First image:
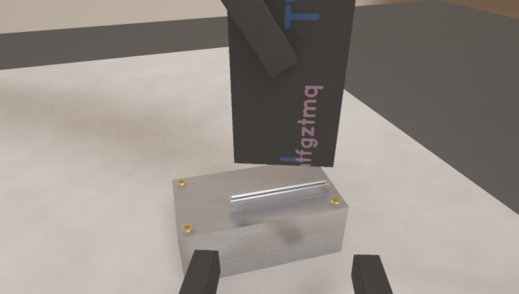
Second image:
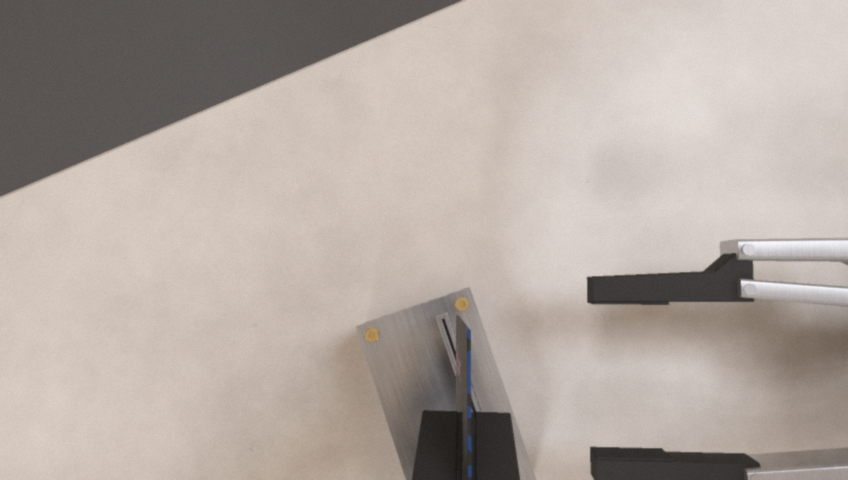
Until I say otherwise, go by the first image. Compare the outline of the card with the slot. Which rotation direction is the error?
Clockwise
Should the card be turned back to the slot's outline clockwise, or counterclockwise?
counterclockwise
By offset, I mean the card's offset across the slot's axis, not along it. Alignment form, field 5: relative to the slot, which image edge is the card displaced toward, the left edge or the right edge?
Right edge
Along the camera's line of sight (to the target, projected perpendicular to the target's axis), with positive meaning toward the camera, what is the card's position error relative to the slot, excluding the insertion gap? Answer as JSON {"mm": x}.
{"mm": -3.7}
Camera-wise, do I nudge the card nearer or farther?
nearer
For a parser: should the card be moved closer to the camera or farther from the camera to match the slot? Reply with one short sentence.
It should be moved closer to the camera.
